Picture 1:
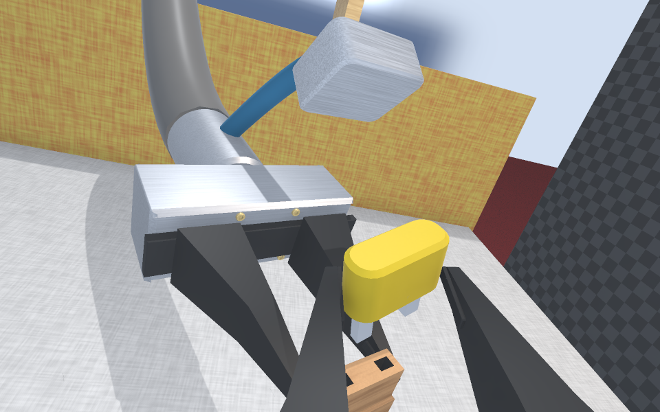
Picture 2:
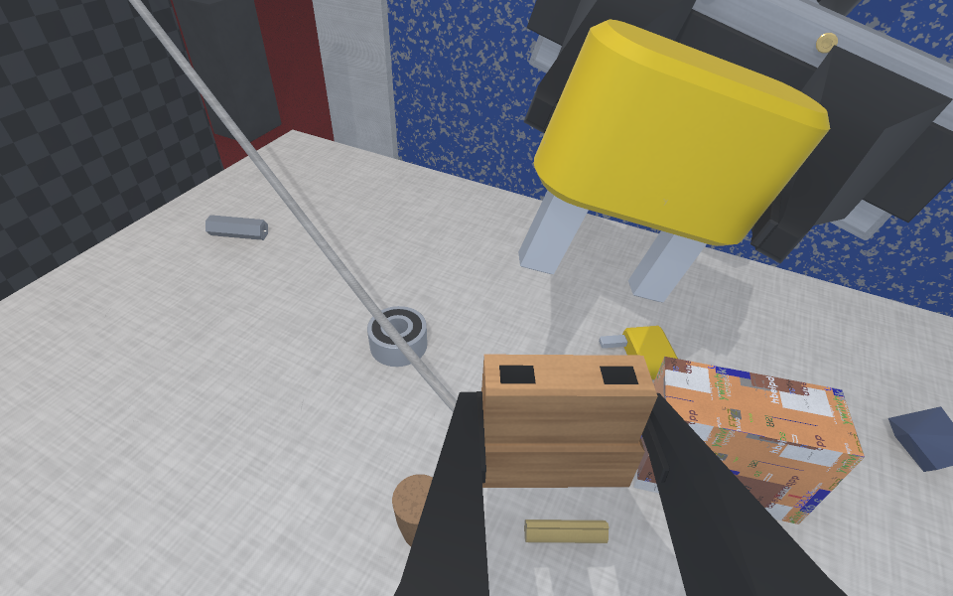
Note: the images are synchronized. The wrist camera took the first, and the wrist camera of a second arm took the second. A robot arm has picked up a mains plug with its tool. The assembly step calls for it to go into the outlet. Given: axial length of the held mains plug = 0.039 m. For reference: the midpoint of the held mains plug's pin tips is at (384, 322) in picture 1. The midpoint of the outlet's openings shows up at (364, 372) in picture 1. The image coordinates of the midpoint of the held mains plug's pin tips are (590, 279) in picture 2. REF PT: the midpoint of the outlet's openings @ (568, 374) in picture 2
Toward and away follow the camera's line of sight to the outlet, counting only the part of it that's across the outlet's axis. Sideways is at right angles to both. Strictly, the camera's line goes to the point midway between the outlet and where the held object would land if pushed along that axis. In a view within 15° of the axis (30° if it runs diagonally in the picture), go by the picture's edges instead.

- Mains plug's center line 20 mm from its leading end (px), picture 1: (391, 285)
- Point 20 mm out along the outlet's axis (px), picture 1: (379, 336)
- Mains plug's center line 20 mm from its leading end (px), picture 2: (647, 186)
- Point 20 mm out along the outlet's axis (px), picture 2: (584, 305)
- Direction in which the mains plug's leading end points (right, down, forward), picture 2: [-0.31, 0.72, 0.62]
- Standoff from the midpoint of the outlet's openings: 27 mm
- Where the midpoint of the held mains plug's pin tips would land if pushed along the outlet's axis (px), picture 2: (568, 375)
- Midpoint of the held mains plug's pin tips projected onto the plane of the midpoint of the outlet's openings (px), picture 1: (363, 371)

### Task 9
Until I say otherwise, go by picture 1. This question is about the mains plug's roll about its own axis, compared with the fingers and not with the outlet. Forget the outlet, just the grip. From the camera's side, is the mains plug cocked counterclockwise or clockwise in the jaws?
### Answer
counterclockwise

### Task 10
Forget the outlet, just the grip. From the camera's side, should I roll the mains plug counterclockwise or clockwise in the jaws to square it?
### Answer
clockwise

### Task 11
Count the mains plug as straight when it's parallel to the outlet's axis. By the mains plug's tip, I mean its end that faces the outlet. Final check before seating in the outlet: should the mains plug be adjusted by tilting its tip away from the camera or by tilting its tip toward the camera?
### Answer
It should be adjusted by tilting its tip 14° toward the camera.

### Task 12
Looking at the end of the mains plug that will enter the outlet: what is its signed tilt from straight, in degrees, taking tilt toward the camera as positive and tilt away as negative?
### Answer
-14°

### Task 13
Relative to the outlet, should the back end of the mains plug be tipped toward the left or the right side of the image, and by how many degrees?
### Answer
Toward the right side, 8 degrees
